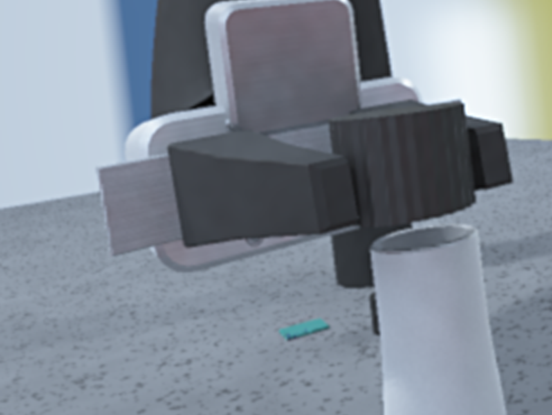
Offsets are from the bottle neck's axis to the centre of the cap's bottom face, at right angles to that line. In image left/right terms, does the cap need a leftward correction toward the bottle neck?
No
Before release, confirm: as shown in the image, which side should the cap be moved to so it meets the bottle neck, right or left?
Right
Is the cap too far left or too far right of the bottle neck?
left
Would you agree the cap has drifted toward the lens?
Yes
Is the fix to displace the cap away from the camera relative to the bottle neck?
Yes
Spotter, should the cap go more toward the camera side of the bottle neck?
No
